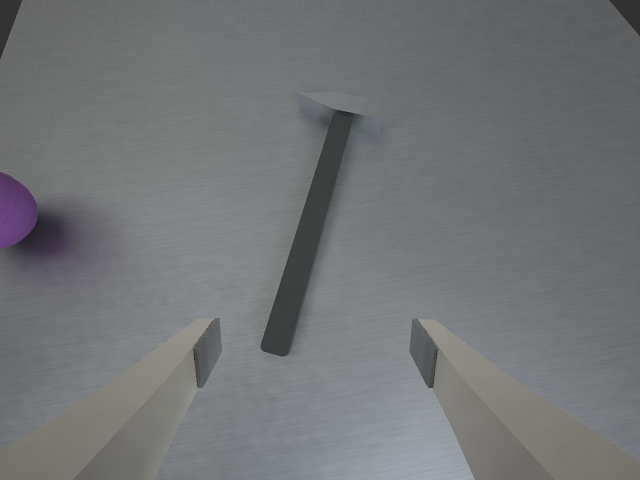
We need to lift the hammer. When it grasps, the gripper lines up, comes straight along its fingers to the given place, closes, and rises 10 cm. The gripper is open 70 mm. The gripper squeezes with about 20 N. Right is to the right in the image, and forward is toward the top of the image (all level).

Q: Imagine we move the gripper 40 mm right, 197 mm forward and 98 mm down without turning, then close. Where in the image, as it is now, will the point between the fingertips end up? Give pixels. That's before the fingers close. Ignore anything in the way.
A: (359, 122)

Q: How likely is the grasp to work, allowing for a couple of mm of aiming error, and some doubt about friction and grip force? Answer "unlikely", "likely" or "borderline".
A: likely

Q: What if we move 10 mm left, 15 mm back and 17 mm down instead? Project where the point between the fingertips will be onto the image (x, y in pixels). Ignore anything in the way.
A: (291, 376)

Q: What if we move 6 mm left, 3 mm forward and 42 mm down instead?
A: (304, 332)

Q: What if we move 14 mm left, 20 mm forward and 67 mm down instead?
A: (292, 306)

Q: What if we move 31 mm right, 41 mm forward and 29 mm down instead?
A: (375, 255)
